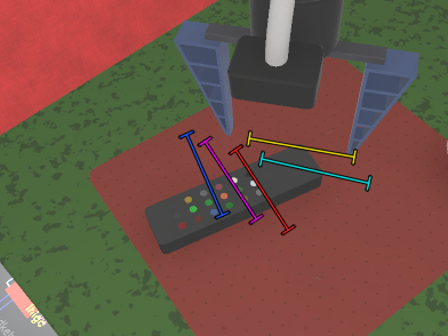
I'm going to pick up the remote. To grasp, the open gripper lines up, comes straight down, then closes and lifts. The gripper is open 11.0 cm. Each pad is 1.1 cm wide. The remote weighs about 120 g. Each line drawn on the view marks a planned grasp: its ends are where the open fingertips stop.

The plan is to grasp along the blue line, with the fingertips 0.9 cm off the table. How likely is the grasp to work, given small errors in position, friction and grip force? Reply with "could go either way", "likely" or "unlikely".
unlikely
